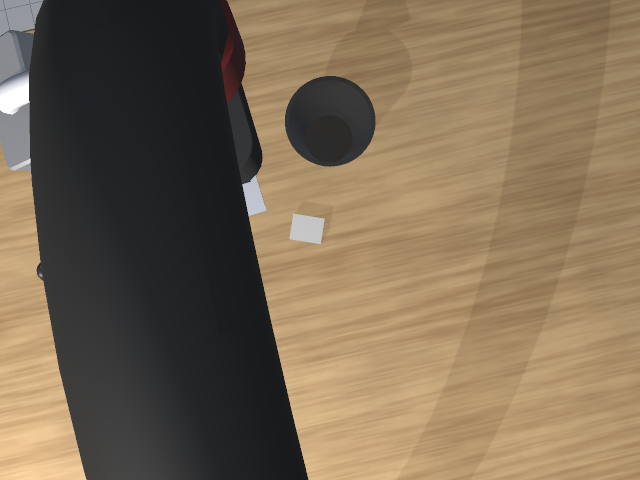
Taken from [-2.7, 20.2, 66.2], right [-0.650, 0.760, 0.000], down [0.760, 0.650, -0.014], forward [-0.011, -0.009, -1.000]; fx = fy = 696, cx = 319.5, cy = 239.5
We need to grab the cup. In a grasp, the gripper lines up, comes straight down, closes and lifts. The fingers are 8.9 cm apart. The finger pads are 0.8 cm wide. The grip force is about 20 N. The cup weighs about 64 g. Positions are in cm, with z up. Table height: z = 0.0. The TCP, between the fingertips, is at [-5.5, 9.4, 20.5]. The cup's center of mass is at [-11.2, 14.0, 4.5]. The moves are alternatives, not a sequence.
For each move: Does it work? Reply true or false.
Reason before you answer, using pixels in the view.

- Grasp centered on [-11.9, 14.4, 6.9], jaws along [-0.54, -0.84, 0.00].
Open fingertips: [323, 74] and [353, 173]
Their height above the table: 6.9 cm
Way in: clear.
The fingers overlap it by 2.6 cm from their tips.
Width at the pads: 7.3 cm
Once gripped, the pads press on it head-on.
Weight: about 64 g
Center of mass: [329, 131], 0.9 cm horizontally from the middle of where it's gripped
The pads can hold that.
Answer: true

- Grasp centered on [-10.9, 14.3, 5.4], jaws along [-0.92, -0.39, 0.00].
Open fingertips: [314, 183] and [344, 86]
Their height above the table: 5.4 cm
Way in: clear.
The fingers overlap it by 4.1 cm from their tips.
Width at the pads: 7.2 cm
Once gripped, the pads press on it head-on.
Weight: about 64 g
Center of mass: [329, 131], 0.3 cm horizontally from the middle of where it's gripped
The pads can hold that.
Answer: true

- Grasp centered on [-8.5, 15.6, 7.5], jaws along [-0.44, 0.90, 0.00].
Open fingertips: [271, 149] and [373, 175]
Their height above the table: 7.5 cm
Way in: clear.
The fingers overlap it by 2.0 cm from their tips.
They meet a corner or a slope.
That's too steep for friction to hold.
Answer: false

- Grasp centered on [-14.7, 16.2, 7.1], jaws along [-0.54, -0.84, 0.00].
Open fingertips: [360, 62] and [390, 162]
Their height above the table: 7.1 cm
Way in: clear.
The fingers overlap it by 2.3 cm from their tips.
They meet a corner or a slope.
That's too steep for friction to hold.
Answer: false

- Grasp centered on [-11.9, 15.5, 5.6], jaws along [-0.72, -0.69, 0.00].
Open fingertips: [344, 84] and [349, 185]
Their height above the table: 5.6 cm
Way in: clear.
The fingers overlap it by 3.9 cm from their tips.
Width at the pads: 7.2 cm
Once gripped, the pads press on it head-on.
Weight: about 64 g
Center of mass: [329, 131], 1.5 cm horizontally from the middle of where it's gripped
The pads can hold that.
Answer: true
